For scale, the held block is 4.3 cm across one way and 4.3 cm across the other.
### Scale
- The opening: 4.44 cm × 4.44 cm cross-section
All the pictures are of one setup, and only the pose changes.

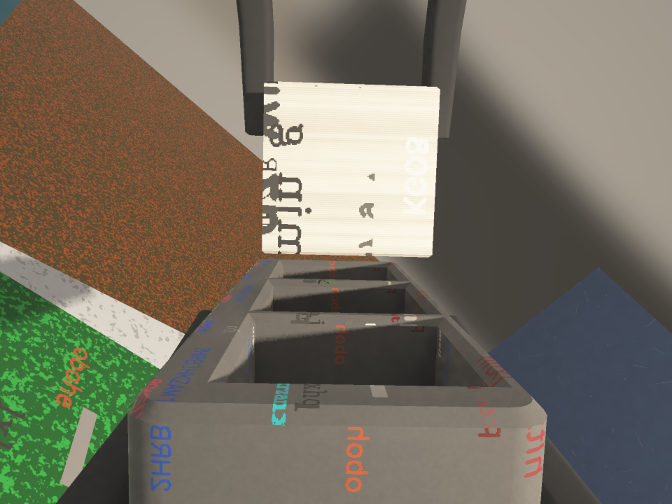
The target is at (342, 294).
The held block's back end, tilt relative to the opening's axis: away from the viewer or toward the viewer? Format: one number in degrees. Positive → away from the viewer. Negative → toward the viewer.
0
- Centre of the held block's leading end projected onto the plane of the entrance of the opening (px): (342, 294)
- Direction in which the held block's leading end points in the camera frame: [-0.03, 0.99, 0.11]

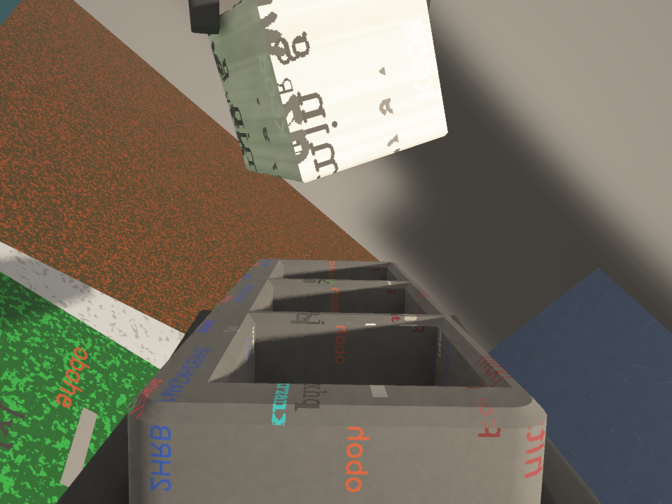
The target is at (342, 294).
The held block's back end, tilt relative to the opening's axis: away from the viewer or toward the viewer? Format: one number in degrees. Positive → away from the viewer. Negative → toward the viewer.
-13
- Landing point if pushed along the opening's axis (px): (336, 295)
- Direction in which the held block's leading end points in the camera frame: [0.23, 0.92, 0.33]

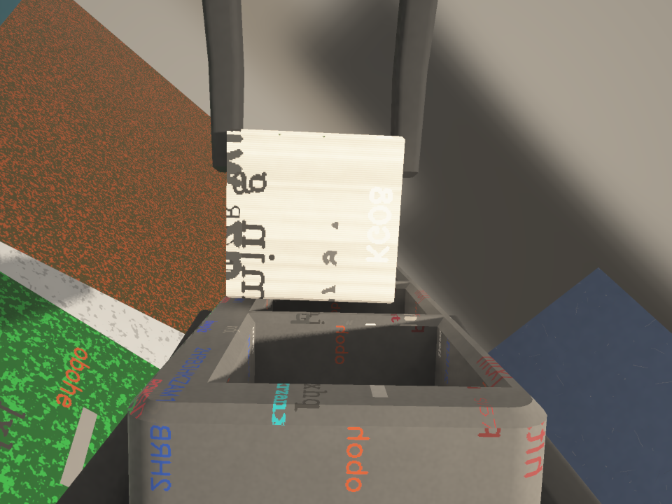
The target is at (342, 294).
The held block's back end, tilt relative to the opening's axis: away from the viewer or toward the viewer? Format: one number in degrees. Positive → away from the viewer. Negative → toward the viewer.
-5
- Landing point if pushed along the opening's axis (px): (311, 293)
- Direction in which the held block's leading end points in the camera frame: [-0.04, 0.98, 0.19]

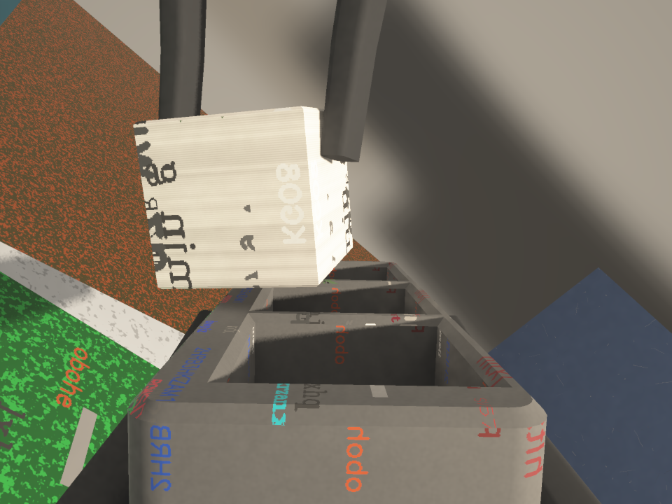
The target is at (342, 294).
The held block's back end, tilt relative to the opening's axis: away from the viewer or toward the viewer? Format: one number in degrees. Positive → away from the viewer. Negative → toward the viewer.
-5
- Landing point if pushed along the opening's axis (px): (264, 294)
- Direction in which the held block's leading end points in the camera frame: [0.08, 0.98, 0.21]

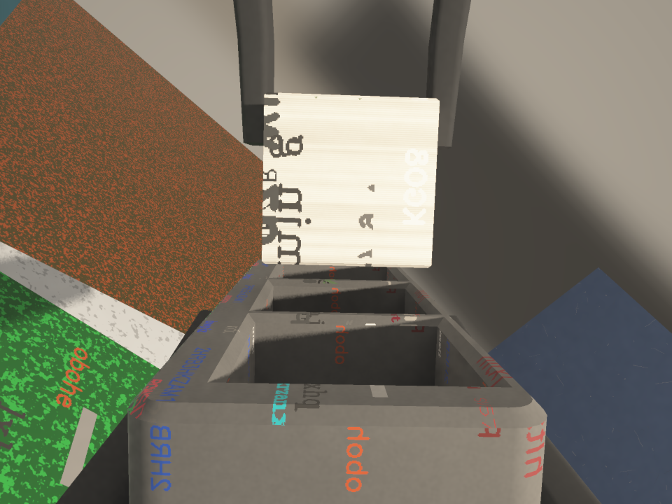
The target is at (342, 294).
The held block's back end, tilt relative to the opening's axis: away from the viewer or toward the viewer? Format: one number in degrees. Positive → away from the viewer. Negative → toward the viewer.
0
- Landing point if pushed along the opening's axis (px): (342, 294)
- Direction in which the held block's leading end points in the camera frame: [-0.03, 0.99, 0.11]
